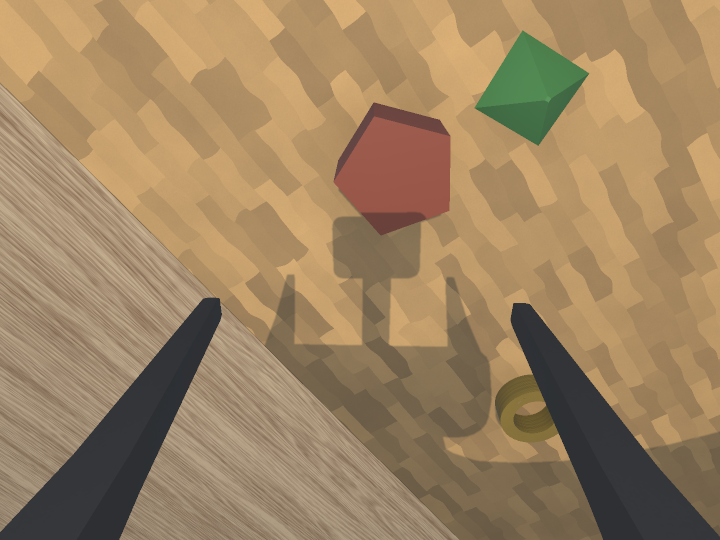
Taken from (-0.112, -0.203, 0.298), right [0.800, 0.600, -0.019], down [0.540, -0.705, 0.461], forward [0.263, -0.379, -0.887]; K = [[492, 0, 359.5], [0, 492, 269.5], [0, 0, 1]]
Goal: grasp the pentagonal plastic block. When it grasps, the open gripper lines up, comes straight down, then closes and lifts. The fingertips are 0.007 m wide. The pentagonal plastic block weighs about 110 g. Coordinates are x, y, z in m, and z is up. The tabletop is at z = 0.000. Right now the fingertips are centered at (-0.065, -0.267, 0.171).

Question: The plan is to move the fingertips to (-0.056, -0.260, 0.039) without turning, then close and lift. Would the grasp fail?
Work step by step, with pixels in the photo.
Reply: Open fingertips: (307, 178) and (470, 181)
Their height above the table: 0.039 m
Way in: clear.
The fingers overlap it by 0.005 m from their tips.
Width at the pads: 0.061 m
Once gripped, the pads press on it head-on.
Weight: about 110 g
Center of mass: (395, 166), 0.005 m horizontally from the middle of where it's gripped
The pads can hold that.
Answer: No

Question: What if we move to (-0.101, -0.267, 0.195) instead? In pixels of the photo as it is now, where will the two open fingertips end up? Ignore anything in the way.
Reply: (63, 279) and (428, 285)
